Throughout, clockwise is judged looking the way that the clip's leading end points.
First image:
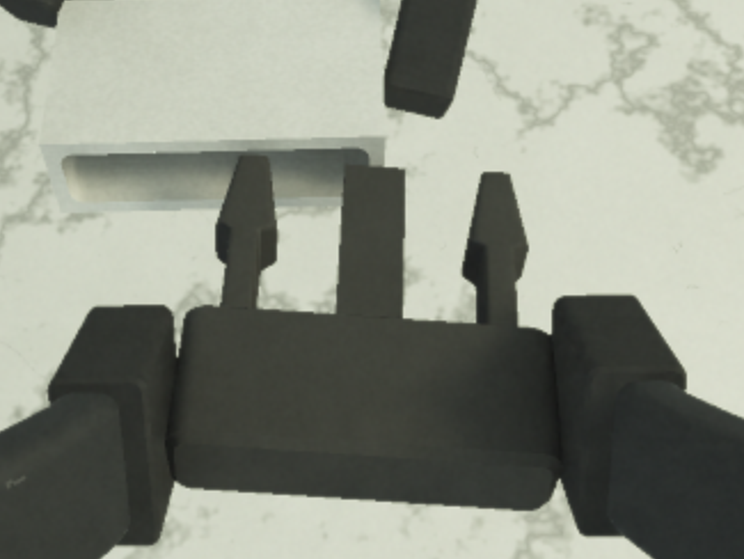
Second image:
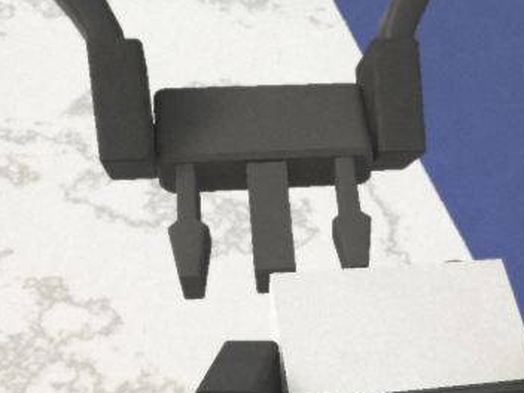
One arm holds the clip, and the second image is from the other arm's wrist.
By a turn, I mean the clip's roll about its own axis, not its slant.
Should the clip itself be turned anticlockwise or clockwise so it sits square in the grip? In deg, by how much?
4° anticlockwise

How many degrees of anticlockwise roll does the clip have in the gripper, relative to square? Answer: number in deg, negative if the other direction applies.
-4
